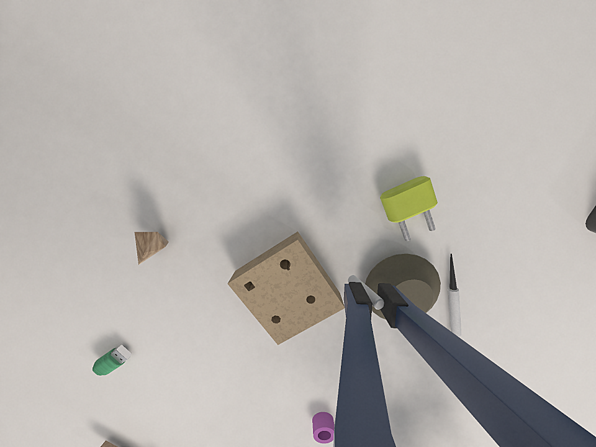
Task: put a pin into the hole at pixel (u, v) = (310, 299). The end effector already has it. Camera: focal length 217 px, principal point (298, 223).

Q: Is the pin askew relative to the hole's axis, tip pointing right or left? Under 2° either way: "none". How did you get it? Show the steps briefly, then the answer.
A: Tip at (351, 279)
30 mm back along its center line: (379, 304)
If it were straight, that would be at (364, 306)
The difference has a component of 15.3 px right
At about 1.85 px/mm, that's 15.3 / 1.85 = 8.3 mm
Its rear end leans asin(8.3 / 30) = 16° that way, so its tip points left
So: left
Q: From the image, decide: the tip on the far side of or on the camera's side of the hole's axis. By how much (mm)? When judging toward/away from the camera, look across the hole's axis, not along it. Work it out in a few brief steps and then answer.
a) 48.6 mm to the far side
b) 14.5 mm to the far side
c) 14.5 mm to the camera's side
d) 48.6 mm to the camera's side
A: Tip at (351, 279), hole at (310, 299)
Gap along the axis ≈ 9.7 mm
Pushed straight in, it lands at (348, 272)
Its miss has a component of 17.6 px towards the camera
Scale that way ≈ 1.21 px/mm
Offset = 17.6 / 1.21 = 14.5 mm
So: c
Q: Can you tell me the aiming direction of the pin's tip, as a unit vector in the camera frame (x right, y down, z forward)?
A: [-0.28, -0.23, 0.93]
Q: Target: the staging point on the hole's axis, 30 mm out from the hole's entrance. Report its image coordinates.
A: (313, 328)
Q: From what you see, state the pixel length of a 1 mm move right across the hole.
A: 1.3
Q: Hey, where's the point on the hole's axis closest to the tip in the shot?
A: (311, 307)
